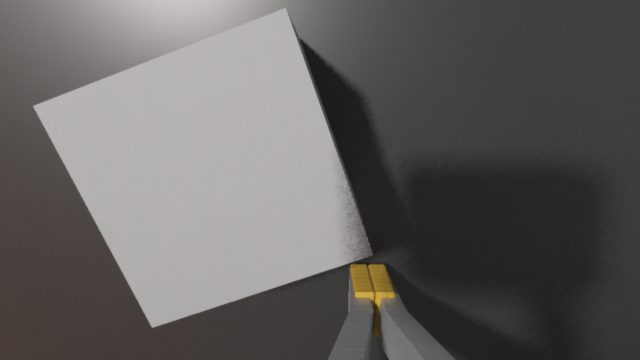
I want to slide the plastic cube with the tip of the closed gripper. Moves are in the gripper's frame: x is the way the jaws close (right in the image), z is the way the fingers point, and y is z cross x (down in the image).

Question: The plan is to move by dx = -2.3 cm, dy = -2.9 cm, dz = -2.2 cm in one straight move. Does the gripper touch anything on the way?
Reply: Yes

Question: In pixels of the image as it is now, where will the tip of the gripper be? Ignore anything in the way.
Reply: (292, 225)

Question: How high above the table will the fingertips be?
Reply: 2.8 cm

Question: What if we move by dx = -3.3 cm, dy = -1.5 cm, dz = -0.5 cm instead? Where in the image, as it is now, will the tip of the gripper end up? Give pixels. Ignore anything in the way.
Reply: (263, 247)

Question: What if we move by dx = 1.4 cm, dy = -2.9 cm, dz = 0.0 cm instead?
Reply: (416, 201)
